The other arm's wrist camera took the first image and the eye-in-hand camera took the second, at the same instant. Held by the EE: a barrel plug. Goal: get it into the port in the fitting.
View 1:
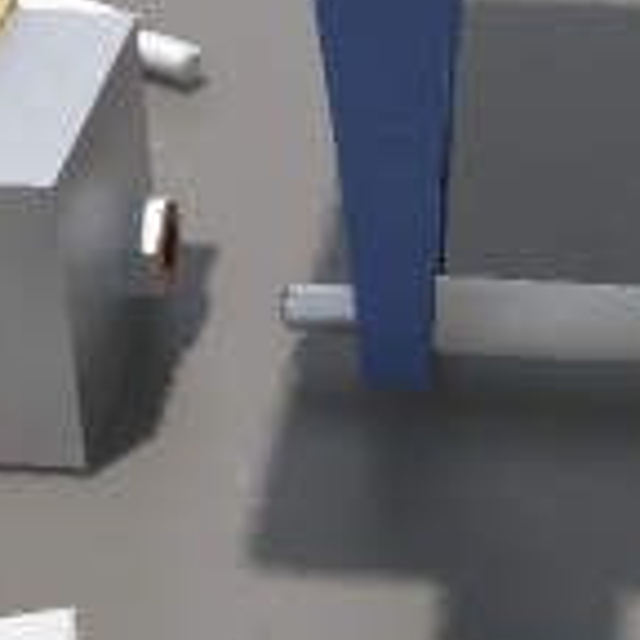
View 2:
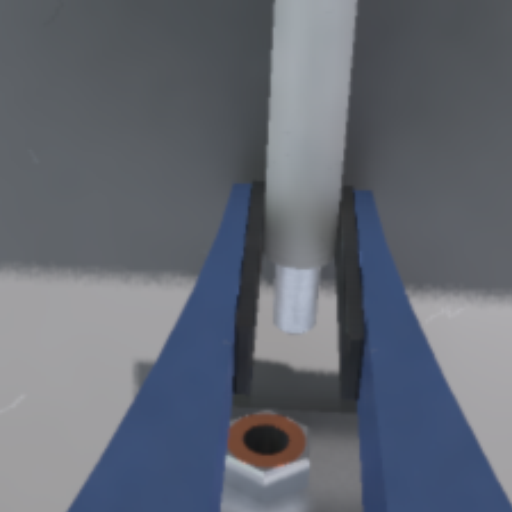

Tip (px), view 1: [283, 305]
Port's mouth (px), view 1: [170, 245]
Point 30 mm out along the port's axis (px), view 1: [423, 259]
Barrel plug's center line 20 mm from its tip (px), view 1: [453, 314]
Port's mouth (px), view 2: [266, 439]
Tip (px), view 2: [294, 325]
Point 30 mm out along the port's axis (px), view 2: [277, 234]
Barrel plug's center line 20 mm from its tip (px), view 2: [303, 184]
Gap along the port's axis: 13.7 mm
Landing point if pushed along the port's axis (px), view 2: [288, 411]
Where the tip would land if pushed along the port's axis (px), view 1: [168, 299]

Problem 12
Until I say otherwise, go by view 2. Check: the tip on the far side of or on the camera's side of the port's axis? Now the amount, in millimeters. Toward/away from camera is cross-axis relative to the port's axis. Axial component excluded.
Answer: 5.8 mm to the far side

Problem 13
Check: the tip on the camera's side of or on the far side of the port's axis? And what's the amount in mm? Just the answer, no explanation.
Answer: 5.8 mm to the far side

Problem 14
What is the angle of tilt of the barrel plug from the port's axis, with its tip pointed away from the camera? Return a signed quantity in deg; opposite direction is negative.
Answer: 0

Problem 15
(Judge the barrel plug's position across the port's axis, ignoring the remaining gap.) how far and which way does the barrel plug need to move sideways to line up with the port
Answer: 2.7 mm left

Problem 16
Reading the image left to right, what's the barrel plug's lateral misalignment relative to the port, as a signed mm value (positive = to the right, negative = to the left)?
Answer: +2.7 mm

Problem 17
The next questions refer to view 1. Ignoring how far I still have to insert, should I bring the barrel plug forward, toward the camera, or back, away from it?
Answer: I should bring it forward.

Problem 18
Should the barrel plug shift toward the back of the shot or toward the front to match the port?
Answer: Toward the front
